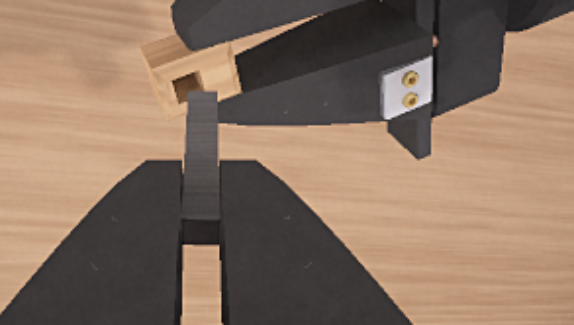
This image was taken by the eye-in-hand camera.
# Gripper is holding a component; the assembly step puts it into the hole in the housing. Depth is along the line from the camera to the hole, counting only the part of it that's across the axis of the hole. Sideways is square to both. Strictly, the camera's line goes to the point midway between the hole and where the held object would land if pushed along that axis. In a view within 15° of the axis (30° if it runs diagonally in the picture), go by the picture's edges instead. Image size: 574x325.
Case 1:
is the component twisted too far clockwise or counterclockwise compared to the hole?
clockwise
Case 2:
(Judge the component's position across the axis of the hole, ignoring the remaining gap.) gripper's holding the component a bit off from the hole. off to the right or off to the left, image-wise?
to the right
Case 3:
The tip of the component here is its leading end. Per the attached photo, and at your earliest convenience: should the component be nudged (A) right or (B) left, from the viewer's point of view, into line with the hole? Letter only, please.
B
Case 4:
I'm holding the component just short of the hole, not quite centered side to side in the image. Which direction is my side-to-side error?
Rightward.
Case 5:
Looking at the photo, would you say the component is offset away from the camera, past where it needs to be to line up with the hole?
No
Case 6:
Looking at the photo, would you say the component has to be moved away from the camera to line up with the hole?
Yes
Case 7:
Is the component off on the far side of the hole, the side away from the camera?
No
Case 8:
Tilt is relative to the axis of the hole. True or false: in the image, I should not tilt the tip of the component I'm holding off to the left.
False
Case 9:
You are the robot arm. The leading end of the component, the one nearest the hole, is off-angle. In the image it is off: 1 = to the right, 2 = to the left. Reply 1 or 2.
1
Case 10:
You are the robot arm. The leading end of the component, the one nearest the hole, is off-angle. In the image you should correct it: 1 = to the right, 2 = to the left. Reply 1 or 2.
2
